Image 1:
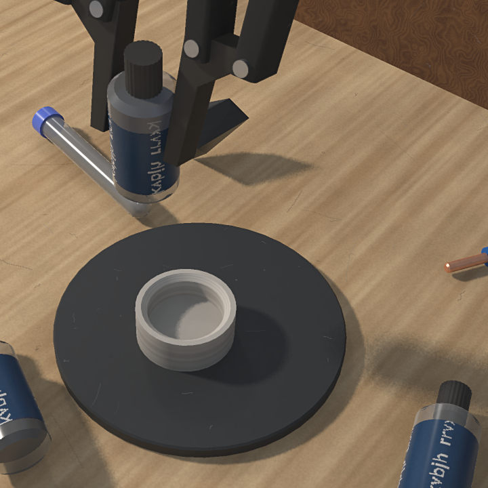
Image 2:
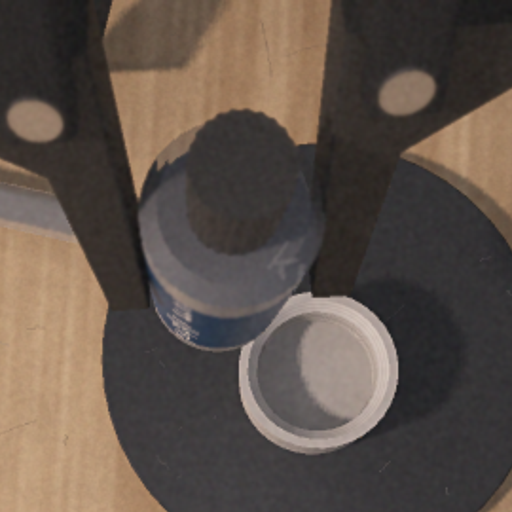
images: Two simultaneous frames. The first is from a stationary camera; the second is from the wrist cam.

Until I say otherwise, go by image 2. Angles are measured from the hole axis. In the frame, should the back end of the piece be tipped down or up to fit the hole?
up
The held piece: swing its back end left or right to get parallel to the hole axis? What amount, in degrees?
Left, 5°
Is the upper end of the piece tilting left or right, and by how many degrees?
Right, 5 degrees
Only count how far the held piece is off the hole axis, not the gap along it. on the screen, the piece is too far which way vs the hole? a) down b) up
b
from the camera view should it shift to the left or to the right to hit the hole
to the right
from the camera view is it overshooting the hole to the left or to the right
to the left
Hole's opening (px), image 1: [185, 305]
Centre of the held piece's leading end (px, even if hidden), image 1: [146, 182]
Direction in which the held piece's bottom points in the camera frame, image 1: [-0.07, 0.60, 0.80]
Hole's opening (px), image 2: [318, 369]
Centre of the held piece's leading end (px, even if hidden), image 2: [216, 288]
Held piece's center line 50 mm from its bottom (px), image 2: [241, 172]
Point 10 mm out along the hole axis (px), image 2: [323, 359]
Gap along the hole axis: 3.95 cm
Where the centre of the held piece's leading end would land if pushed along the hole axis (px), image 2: [223, 346]
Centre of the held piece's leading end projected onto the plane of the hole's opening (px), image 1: [149, 269]
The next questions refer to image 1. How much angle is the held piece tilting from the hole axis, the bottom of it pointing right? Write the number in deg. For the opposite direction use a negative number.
0
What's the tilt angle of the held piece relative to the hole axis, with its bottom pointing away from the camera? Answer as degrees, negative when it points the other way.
7
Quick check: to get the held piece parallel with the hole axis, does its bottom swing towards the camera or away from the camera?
Towards
